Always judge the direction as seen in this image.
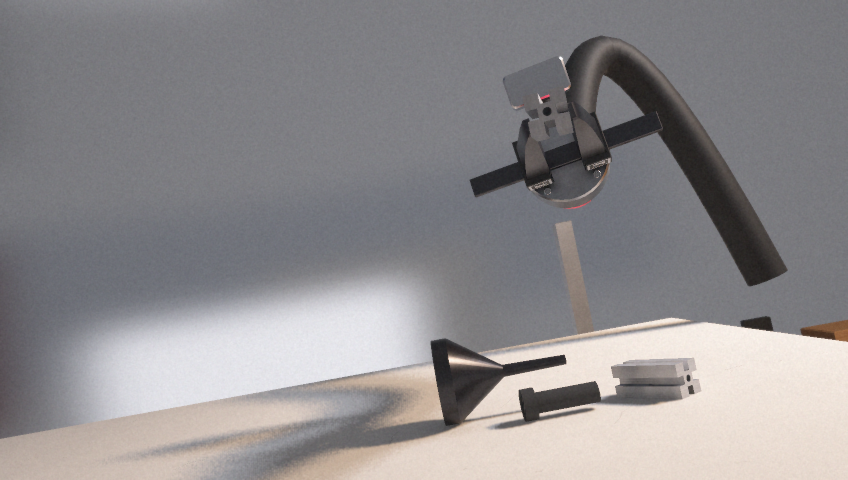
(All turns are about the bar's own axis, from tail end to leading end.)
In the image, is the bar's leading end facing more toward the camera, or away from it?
toward

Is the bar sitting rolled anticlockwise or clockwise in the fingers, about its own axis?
clockwise
